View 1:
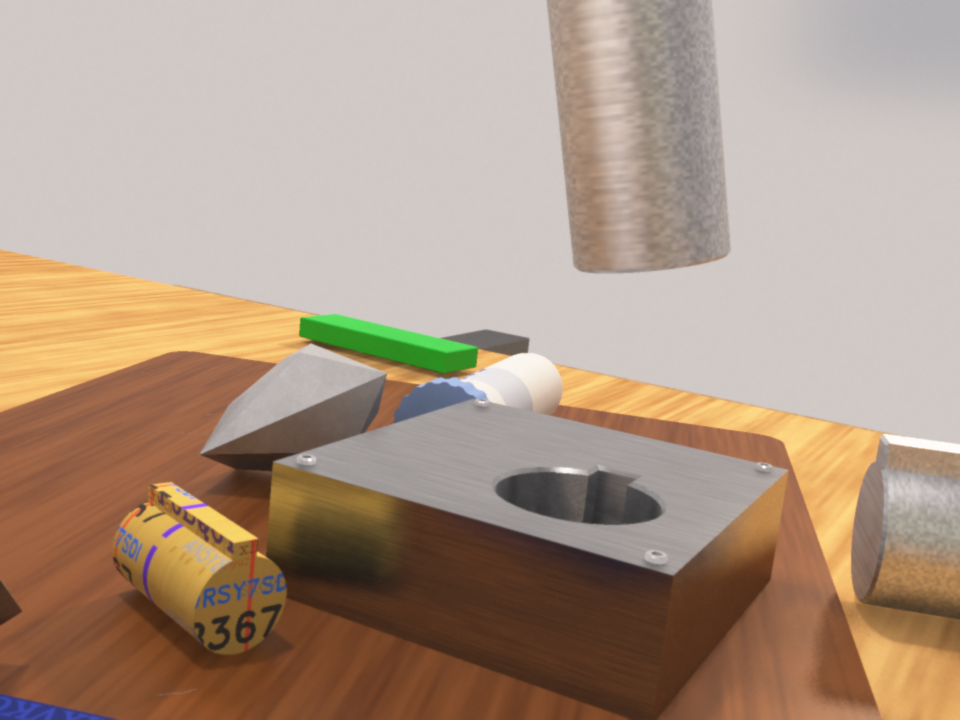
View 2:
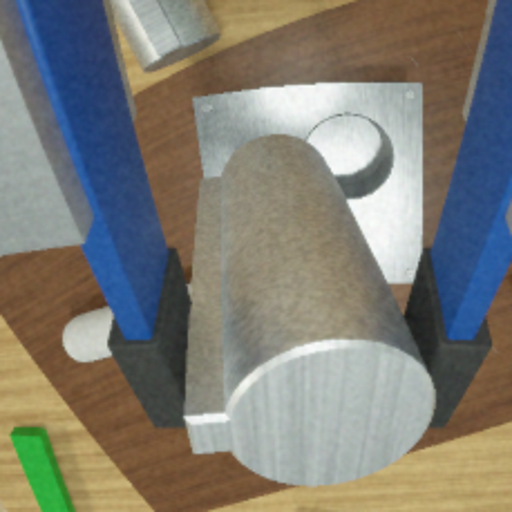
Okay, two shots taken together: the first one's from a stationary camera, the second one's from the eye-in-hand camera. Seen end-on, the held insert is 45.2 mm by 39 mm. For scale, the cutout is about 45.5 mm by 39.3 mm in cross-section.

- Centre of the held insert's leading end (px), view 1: [651, 261]
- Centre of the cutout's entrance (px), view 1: [578, 493]
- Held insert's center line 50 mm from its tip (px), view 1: [633, 56]
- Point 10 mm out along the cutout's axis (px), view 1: [583, 453]
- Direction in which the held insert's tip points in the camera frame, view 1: [0.12, 0.97, 0.19]
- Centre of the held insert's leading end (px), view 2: [276, 185]
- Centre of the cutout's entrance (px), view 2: [348, 157]
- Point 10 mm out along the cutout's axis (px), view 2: [350, 160]
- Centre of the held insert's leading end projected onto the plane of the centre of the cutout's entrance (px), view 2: [281, 162]
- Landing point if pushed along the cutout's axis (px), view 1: [623, 467]
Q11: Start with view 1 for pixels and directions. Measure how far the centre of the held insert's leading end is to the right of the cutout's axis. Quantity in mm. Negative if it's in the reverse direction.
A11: 10
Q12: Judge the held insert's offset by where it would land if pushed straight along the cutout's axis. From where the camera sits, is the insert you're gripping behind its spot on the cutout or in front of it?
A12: Behind
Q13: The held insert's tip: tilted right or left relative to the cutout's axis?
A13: Right
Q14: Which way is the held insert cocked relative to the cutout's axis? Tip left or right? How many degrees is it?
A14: Right, 12.6°
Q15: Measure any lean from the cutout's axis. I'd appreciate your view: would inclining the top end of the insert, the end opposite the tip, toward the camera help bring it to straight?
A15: No
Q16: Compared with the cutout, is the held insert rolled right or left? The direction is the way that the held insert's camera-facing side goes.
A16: Left
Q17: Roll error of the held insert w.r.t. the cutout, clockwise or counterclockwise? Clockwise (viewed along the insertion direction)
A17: Clockwise
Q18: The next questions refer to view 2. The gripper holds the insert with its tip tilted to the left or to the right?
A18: The tip is tilted to the left.
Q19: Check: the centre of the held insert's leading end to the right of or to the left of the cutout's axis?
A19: Left
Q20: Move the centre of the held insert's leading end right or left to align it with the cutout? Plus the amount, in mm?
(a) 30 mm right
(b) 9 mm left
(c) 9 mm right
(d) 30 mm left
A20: a
